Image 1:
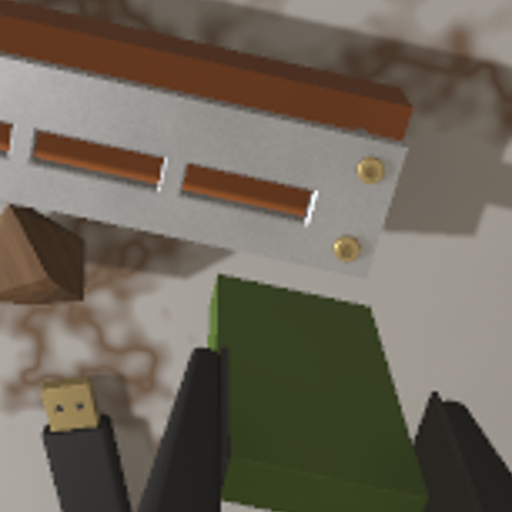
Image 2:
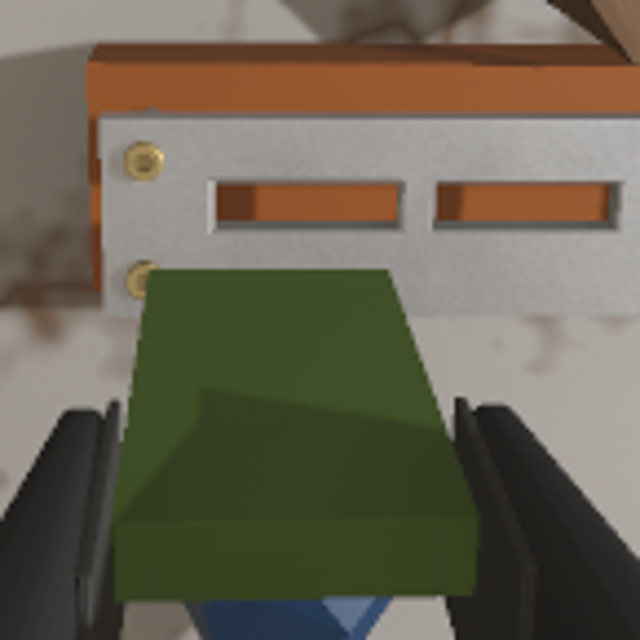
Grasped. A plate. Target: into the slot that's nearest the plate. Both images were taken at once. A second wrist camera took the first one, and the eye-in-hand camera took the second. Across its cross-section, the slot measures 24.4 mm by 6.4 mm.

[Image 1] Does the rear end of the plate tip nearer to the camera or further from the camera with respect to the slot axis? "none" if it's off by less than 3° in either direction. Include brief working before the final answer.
If it were straight, the plate would be seen about 25° from end-on
It's seen about 25° from end-on
Its rear end leans 25 - 25 = 0°
Final answer: none

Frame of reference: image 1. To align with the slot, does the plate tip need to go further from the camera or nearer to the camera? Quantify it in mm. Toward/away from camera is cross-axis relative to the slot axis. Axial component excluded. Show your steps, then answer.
Image 1: tip at [289, 306], slot at [247, 194]
Image 2: tip at [268, 296], slot at [307, 206]
Let g be the gap along the axis, d the offset away from image 1's camera, and s the offset to the right in image 1
s ≈ 5.2 mm
In image 1 it looks 17.5 mm out along the axis: 0.32 g + 0.95 d - 0.04 s = 17.5
In image 2 it looks 7.9 mm out along the axis: 0.29 g - 0.95 d + 0.1 s = 7.9
Solving: g = 41.1 mm, d = 4.8 mm
Final answer: 4.8 mm nearer

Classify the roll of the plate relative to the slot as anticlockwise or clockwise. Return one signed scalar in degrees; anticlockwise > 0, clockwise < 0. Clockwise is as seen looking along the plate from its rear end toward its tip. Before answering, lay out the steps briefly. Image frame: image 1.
Across its tip, its midline runs from [213, 290] to [364, 322]
Matched to the slot, that would run from [213, 290] to [364, 322]
So it's rolled about 0°
Final answer: 0
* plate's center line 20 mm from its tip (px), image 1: [297, 369]
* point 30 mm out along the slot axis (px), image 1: [250, 254]
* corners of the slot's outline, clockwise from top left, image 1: [187, 164], [314, 192], [305, 223], [180, 195]
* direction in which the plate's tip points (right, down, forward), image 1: [0.05, -0.39, 0.92]
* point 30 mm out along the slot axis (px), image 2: [325, 286]
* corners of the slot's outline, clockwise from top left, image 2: [213, 183], [401, 183], [400, 230], [213, 230]
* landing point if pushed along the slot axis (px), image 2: [257, 186]
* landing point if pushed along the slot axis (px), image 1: [277, 215]
